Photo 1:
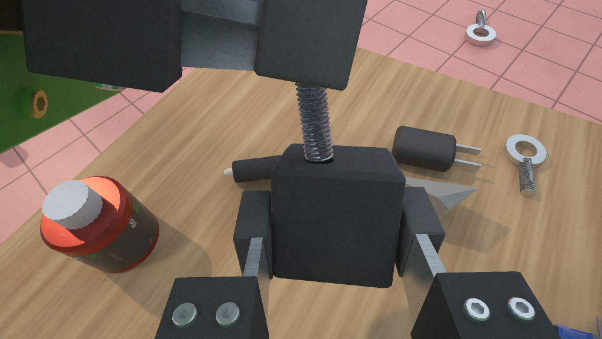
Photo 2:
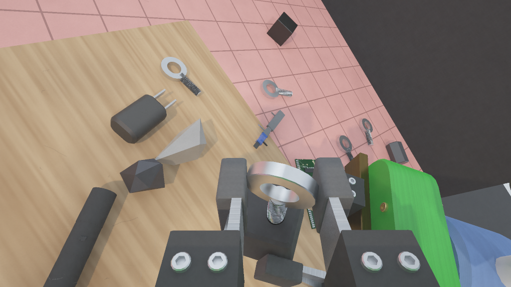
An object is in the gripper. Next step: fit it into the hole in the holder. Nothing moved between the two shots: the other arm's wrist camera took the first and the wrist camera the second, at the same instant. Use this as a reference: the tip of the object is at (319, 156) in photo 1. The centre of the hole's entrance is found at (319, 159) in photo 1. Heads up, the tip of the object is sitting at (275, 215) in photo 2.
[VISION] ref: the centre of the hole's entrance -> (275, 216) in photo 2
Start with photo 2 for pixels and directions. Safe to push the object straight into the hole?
No. Swing the object's back end 4° left and 10° farther from the camera, pivoting on its tip. Then slide it straight in.
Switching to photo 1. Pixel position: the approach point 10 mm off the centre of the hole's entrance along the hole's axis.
(320, 123)
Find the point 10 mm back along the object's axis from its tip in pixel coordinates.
(315, 121)
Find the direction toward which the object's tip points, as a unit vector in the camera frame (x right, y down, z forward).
[0.13, 0.90, 0.41]
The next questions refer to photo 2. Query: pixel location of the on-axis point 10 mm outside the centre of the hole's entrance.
(274, 205)
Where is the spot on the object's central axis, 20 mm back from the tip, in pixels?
(278, 200)
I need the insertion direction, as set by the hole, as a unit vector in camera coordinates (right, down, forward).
[0.09, 0.65, 0.75]
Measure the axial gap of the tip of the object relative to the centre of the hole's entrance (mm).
1
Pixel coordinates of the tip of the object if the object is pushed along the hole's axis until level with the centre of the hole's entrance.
(275, 216)
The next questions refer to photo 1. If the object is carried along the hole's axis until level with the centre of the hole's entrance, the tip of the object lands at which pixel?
(319, 159)
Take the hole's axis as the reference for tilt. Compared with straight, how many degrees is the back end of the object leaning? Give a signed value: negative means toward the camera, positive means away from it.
-7°
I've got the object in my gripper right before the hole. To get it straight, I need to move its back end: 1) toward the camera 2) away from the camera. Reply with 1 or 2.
2
